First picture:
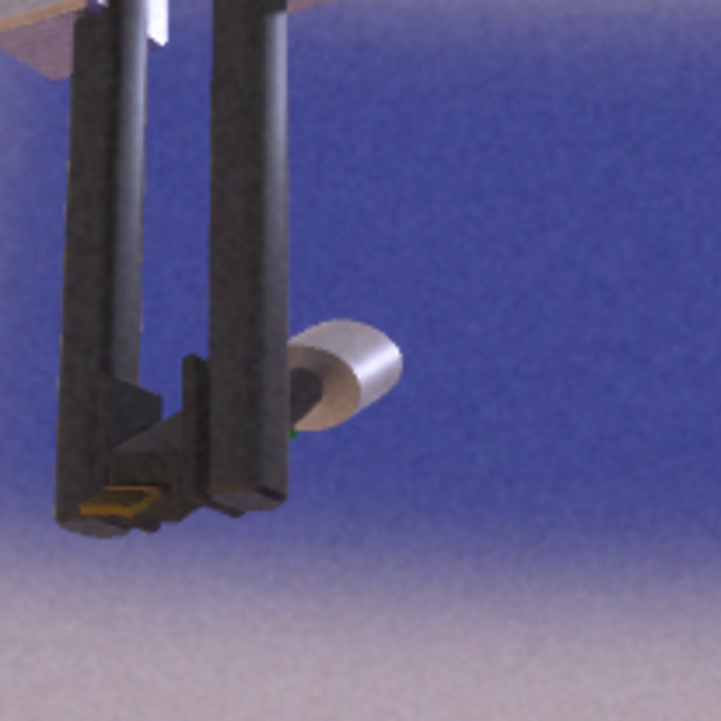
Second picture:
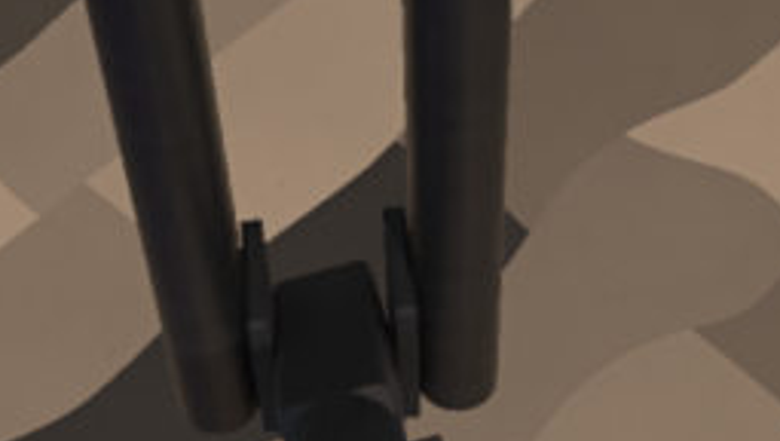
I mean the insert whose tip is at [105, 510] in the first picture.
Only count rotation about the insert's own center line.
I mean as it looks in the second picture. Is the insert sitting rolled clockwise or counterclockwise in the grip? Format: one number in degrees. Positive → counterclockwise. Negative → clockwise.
+11
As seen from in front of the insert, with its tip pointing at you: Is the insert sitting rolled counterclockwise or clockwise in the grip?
Clockwise
